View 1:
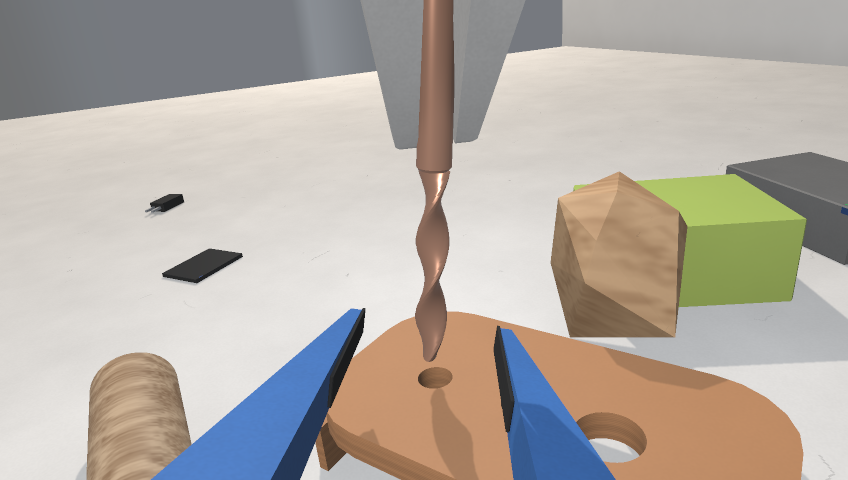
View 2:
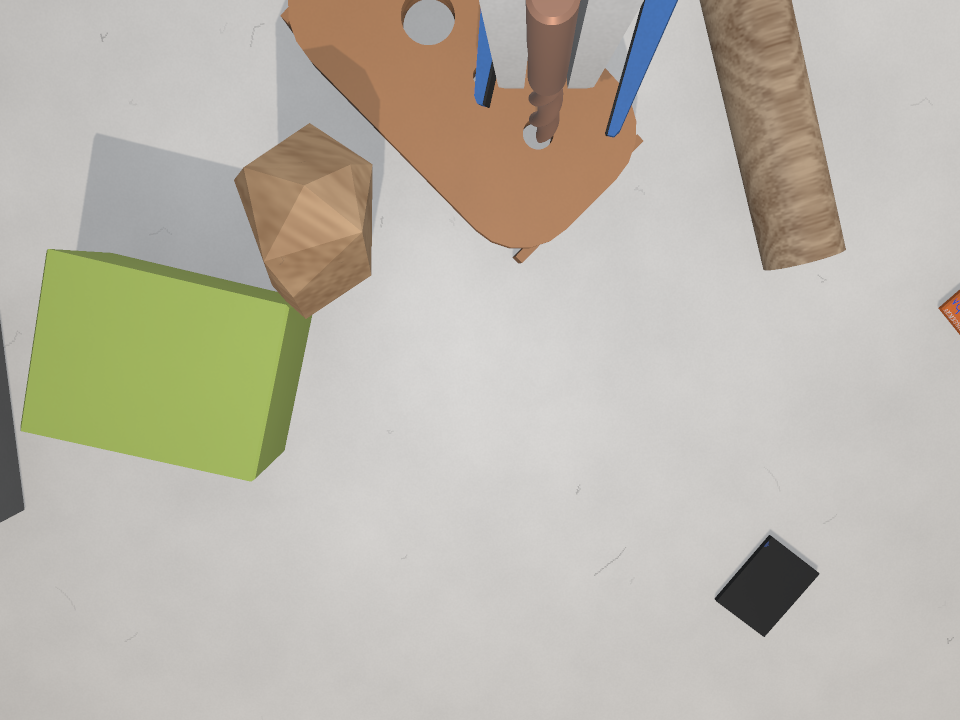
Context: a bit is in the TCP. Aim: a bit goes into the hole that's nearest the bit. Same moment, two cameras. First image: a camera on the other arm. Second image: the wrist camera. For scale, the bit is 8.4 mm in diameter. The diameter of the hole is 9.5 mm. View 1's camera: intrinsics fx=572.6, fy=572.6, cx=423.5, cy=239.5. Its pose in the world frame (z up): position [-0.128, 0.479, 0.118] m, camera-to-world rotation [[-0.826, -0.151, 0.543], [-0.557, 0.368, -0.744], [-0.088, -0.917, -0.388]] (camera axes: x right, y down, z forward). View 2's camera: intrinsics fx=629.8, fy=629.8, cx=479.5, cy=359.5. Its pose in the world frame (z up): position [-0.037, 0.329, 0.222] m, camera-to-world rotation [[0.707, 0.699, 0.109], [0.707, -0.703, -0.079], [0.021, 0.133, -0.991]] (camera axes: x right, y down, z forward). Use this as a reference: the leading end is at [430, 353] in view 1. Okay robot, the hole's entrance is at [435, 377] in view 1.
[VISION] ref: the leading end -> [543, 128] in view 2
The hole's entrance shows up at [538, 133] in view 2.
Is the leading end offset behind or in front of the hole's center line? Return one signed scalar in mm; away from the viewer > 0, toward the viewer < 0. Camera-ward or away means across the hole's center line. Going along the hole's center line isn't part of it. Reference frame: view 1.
0.3
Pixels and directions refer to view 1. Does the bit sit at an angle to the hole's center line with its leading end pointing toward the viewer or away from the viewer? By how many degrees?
Toward, 1 deg
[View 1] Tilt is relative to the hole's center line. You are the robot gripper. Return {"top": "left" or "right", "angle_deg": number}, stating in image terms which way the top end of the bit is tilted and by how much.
{"top": "right", "angle_deg": 6}
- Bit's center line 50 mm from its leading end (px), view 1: [433, 170]
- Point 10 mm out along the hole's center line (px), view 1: [432, 346]
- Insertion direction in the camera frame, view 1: [0.09, 0.92, 0.39]
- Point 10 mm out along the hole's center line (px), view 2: [542, 125]
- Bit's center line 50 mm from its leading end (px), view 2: [547, 76]
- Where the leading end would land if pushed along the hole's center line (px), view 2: [540, 134]
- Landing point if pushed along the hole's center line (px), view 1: [432, 377]
